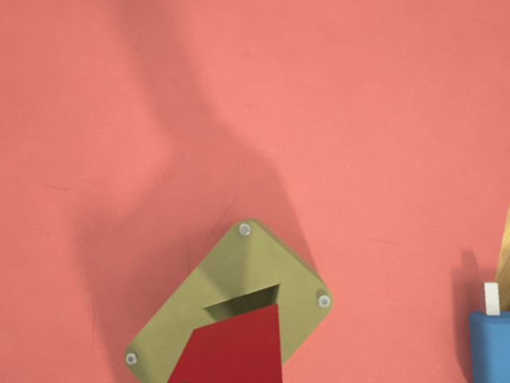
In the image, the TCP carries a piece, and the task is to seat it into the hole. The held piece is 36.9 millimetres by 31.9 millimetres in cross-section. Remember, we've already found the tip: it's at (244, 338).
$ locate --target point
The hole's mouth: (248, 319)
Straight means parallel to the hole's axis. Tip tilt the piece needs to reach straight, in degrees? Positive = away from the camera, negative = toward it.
+6.3°

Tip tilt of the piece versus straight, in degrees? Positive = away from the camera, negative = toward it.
-6.3°

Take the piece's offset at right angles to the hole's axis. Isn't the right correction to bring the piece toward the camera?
Yes

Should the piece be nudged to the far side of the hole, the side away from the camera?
No

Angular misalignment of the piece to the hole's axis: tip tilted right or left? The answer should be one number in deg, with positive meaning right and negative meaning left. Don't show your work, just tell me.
-2.6

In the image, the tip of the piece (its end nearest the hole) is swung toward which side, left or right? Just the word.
left
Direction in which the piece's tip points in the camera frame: [0.06, -0.06, 1.00]
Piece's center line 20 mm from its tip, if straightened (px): (237, 368)
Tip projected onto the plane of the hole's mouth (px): (247, 323)
